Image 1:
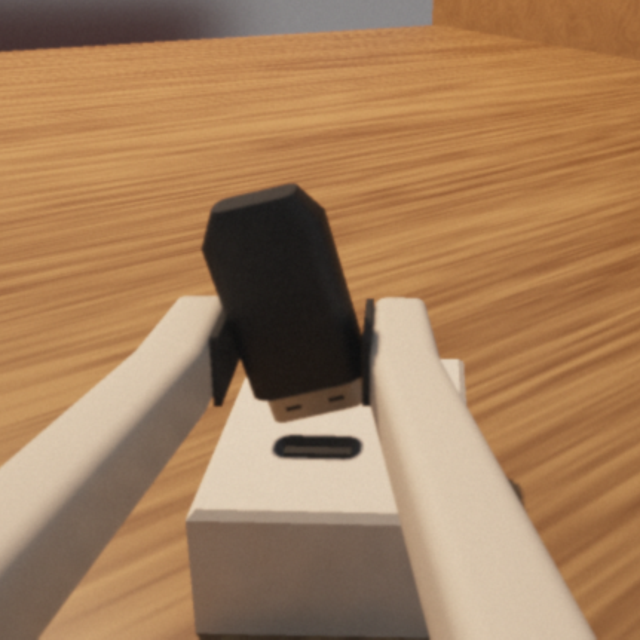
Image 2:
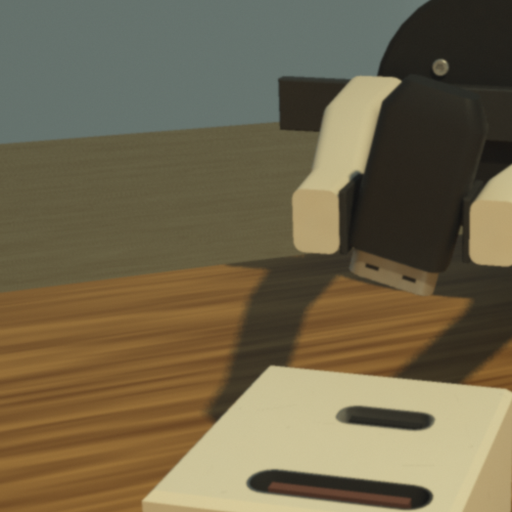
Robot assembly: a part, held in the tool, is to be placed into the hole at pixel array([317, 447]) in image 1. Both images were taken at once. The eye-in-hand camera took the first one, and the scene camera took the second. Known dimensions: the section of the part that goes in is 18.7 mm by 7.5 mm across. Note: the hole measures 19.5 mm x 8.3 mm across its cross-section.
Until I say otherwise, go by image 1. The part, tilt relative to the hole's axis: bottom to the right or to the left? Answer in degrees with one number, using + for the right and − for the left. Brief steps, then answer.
Bottom at (321, 405)
30 mm back along its center line: (276, 265)
If it were straight, that would be at (318, 261)
The difference has a component of 42.3 px to the left
At about 5.65 px/mm, that's 42.3 / 5.65 = 7.5 mm
Its back end leans asin(7.5 / 30) = 14° that way, so its bottom points to the right
Final answer: +14

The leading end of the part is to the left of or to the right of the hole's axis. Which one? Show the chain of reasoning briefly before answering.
Bottom at (321, 405), hole at (317, 447)
Gap along the axis ≈ 23.4 mm
Pushed straight in, it lands at (323, 505)
Its miss has a component of 4.4 px to the right
Scale that way ≈ 4.77 px/mm
Offset = 4.4 / 4.77 = 0.9 mm
Final answer: right

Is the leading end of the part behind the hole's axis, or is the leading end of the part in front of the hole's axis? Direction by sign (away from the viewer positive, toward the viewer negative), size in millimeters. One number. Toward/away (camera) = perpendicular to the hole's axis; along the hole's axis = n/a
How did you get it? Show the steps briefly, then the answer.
Image 1: bottom at (321, 405), hole at (317, 447)
Image 2: bottom at (391, 280), hole at (385, 418)
Let g be the gap along the axis, d the offset away from image 1's camera, and s the offset to the right in image 1
s ≈ 0.9 mm
In image 1 it looks 7.7 mm out along the axis: 0.81 g + 0.59 d = 7.7
In image 2 it looks 29.4 mm out along the axis: 0.91 g - 0.42 d + 0.05 s = 29.4
Solving: g = 23.4 mm, d = -19.1 mm
Final answer: -19.1

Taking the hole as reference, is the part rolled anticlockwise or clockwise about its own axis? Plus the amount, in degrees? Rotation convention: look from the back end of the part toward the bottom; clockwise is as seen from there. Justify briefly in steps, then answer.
Across its bottom, its midline runs from (274, 415) to (368, 394)
Matched to the hole, that would run from (274, 414) to (368, 395)
So it's rolled about 2° anticlockwise
Final answer: anticlockwise, 2 deg
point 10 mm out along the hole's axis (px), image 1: (316, 408)
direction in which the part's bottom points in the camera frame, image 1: [0.22, 0.92, 0.33]
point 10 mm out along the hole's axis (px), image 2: (385, 373)
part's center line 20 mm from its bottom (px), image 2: (414, 193)
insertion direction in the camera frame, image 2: [-0.02, 0.94, 0.33]
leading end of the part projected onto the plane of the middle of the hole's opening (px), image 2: (391, 381)

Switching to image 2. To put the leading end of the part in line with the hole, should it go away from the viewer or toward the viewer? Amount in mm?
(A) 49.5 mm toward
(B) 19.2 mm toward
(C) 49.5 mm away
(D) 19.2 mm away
B
